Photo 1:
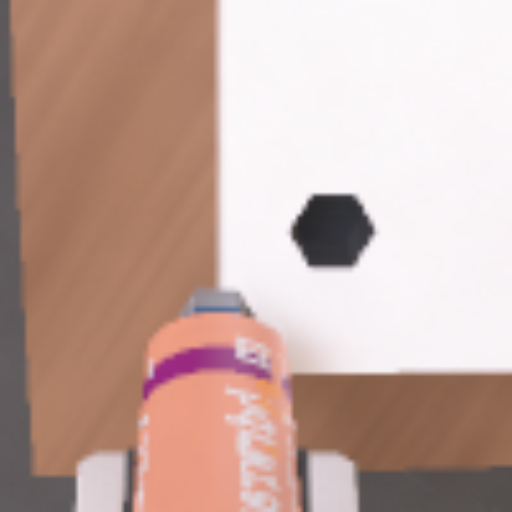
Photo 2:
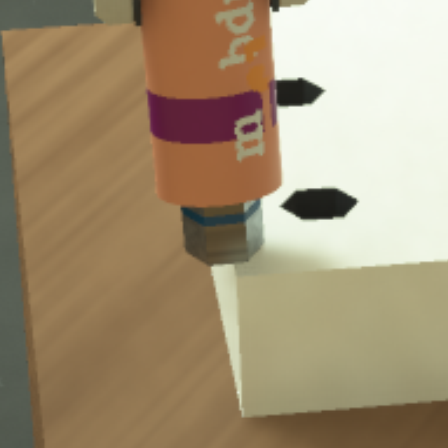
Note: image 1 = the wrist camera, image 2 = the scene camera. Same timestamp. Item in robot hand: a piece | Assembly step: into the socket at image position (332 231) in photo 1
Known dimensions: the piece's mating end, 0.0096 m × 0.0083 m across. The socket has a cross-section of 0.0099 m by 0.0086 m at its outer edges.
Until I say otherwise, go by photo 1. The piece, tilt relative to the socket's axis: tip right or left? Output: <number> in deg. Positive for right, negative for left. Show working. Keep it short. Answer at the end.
Tip at [216, 322]
30 mm back along its center line: [216, 454]
If it were straight, that would be at [228, 454]
The difference has a component of 11.2 px left
At about 10.54 px/mm, that's 11.2 / 10.54 = 1.1 mm
Its back end leans asin(1.1 / 30) = 2° that way, so its tip points right
So: 2

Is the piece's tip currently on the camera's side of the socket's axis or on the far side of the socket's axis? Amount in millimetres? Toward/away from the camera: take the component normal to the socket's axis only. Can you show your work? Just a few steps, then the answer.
Photo 1: tip at [216, 322], socket at [332, 231]
Photo 2: tip at [225, 248], socket at [319, 203]
Let g be the gap along the axis, d the offset away from photo 1's camera, and s the offset to the right in photo 1
s ≈ -14.4 mm
In photo 1 it looks 6.2 mm out along the axis: 0.38 g + 0.92 d + 0.1 s = 6.2
In photo 2 it looks -5.1 mm out along the axis: 0.89 g - 0.43 d + 0.13 s = -5.1
Solving: g = 0.3 mm, d = 8.2 mm
So: 8.2 mm to the far side
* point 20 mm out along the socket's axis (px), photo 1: [353, 306]
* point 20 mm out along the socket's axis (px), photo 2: [315, 53]
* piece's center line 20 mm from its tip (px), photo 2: [212, 96]
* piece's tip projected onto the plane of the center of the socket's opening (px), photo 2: [225, 251]
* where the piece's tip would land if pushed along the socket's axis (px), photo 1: [216, 321]
